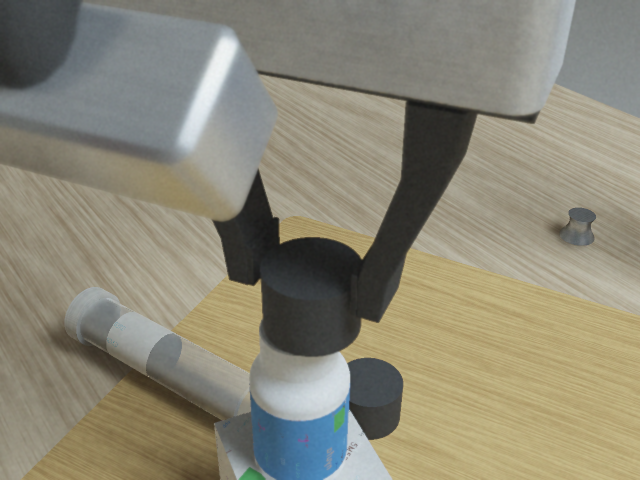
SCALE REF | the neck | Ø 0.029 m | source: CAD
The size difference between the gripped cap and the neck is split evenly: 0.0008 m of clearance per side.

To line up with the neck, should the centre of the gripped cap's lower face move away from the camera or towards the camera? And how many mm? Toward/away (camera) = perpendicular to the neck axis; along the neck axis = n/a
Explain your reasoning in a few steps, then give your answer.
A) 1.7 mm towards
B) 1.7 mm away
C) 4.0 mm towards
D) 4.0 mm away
Leading end at (312, 323), neck at (299, 326)
Gap along the axis ≈ 3.2 mm
Pushed straight on, it lands at (312, 329)
Its miss has a component of 3.2 px towards the camera
Scale that way ≈ 1.87 px/mm
Offset = 3.2 / 1.87 = 1.7 mm
Answer: B

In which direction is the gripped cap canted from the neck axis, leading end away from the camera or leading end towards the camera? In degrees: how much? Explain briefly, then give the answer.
If it were straight, the gripped cap would be seen about 48° from end-on
It's seen about 48° from end-on
Its back end leans 48 - 48 = 0°
Answer: 0°
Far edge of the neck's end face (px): (299, 301)
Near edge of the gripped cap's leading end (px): (312, 357)
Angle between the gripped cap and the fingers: 0°
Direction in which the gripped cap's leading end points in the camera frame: [0.00, 0.82, 0.57]
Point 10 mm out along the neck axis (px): (298, 305)
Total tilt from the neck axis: 0°
